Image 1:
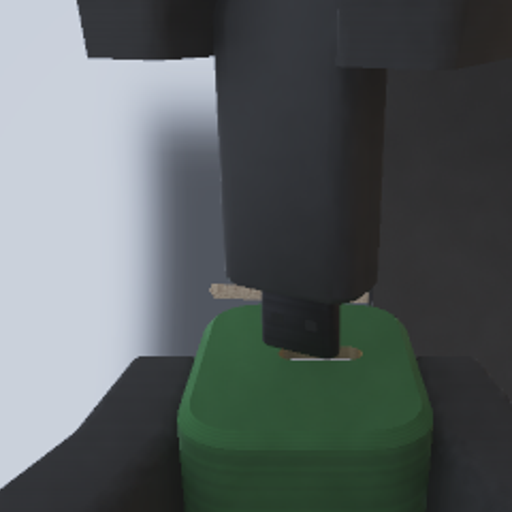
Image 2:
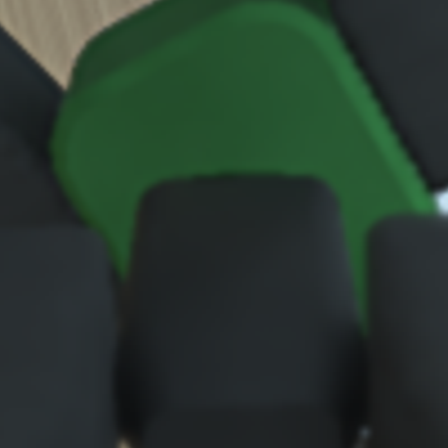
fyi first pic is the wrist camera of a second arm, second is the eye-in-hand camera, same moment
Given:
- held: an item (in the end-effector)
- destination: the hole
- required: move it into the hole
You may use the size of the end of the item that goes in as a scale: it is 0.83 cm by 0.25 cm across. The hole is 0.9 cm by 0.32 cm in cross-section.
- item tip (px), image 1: (300, 348)
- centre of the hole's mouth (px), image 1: (320, 353)
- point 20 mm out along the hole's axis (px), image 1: (322, 165)
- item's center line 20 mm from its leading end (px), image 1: (299, 142)
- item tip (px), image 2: (237, 187)
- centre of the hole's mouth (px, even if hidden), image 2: (247, 238)
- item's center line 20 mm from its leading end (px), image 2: (240, 311)
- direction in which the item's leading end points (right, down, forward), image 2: [-0.04, -0.32, 0.95]
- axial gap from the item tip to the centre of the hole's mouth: 3 mm
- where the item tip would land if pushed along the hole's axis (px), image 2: (237, 171)
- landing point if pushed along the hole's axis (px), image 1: (300, 376)
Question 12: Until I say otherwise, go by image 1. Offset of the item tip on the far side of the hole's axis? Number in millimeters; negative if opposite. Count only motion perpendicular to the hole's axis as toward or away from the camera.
-5
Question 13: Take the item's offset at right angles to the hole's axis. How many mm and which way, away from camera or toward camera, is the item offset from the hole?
5 mm toward the camera.
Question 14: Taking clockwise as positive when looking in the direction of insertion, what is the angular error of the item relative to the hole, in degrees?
27.9°
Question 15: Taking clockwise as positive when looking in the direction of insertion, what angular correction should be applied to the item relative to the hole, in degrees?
-27.9°
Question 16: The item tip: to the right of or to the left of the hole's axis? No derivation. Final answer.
left
